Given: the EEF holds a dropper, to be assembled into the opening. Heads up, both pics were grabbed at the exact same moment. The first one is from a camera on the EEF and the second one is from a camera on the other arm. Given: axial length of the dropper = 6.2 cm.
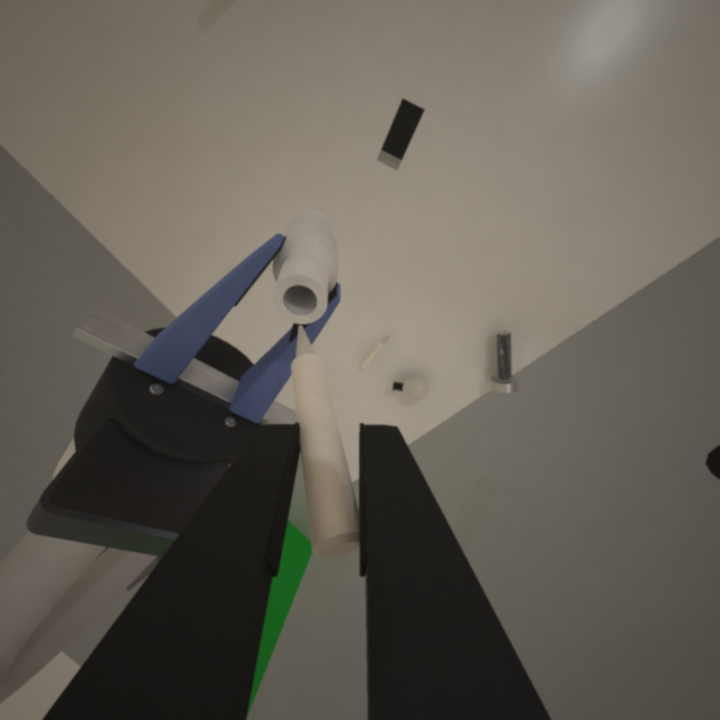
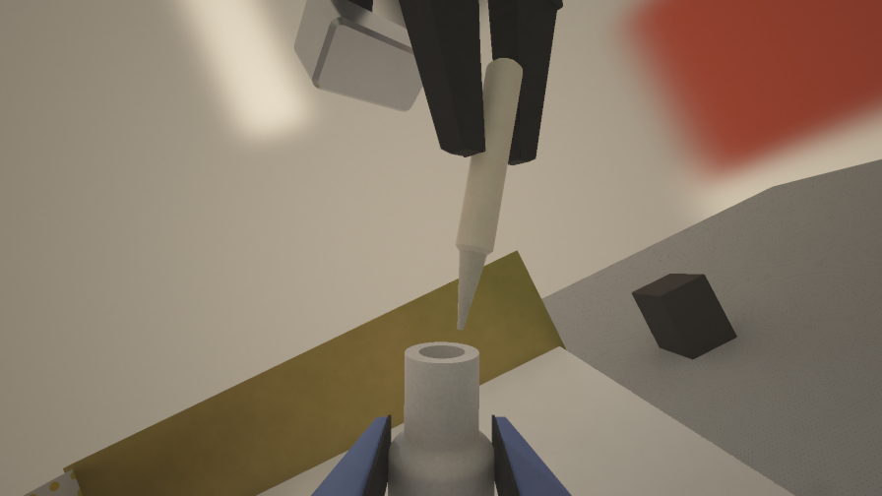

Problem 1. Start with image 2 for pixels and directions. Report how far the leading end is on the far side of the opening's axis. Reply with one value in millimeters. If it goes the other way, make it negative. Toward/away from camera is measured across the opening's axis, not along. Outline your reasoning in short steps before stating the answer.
Image 2: leading end at (460, 329), opening at (441, 351)
Image 1: leading end at (300, 326), opening at (300, 300)
Let g be the gap along the axis, d the offset away from image 2's camera, and s the offset to the right in image 2
s ≈ 4.1 mm
In image 2 it looks 4.7 mm out along the axis: 0.96 g + 0.27 d - 0.01 s = 4.7
In image 1 it looks 7.8 mm out along the axis: 0.48 g - 0.77 d + 0.43 s = 7.8
Solving: g = 6.1 mm, d = -4.1 mm
=> -4.1

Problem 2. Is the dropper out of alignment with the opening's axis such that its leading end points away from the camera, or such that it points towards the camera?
towards

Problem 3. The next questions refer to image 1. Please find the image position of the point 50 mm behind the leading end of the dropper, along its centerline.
(327, 479)

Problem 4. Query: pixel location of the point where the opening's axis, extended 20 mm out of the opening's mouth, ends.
(293, 337)

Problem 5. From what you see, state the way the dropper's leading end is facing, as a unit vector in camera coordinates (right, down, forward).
[-0.25, -0.66, 0.71]

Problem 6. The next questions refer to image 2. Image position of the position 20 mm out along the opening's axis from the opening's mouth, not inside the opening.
(442, 264)

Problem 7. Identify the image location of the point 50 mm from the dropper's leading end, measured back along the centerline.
(496, 114)

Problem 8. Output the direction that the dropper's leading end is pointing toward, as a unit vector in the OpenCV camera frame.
[-0.18, 0.98, -0.10]

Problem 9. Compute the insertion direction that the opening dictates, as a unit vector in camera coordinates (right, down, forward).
[-0.01, 1.00, -0.02]

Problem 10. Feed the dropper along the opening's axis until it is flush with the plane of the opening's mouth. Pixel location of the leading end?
(460, 357)

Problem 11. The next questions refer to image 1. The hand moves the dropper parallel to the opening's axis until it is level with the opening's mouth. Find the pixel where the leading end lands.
(302, 316)

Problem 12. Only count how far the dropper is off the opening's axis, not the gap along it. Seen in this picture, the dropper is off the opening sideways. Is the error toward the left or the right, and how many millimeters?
Toward the right, 1.5 mm

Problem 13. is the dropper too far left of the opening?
no
